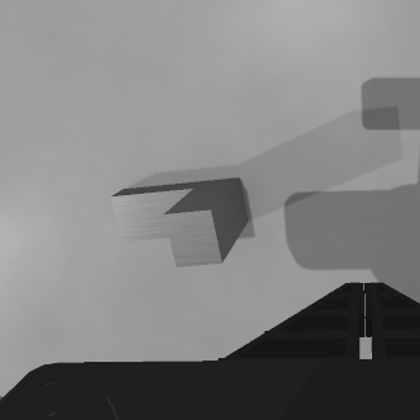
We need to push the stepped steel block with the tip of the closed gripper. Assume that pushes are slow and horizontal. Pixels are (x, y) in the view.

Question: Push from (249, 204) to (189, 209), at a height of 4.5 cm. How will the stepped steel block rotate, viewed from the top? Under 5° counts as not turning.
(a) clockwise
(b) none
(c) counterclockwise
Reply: c
